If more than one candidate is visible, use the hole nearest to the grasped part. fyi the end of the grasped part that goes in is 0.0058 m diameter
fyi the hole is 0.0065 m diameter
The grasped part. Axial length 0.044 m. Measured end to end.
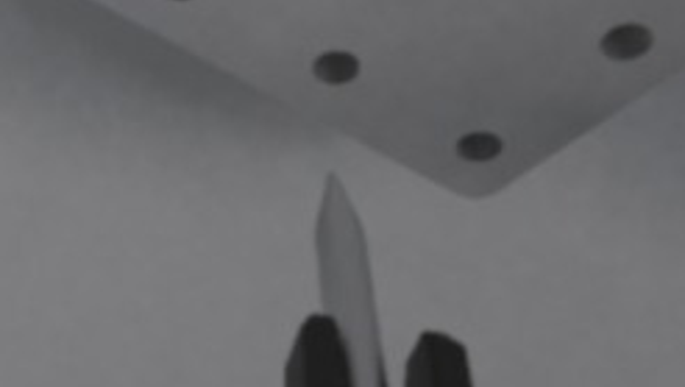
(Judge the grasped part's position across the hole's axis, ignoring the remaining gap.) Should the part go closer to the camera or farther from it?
Farther
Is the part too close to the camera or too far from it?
Too close
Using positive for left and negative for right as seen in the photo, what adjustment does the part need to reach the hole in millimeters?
-1.7 mm
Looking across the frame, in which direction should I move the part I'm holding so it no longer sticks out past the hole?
To the right.
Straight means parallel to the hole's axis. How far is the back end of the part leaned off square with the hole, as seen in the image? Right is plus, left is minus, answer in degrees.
2°
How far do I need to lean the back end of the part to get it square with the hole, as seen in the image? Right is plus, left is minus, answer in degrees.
-2°
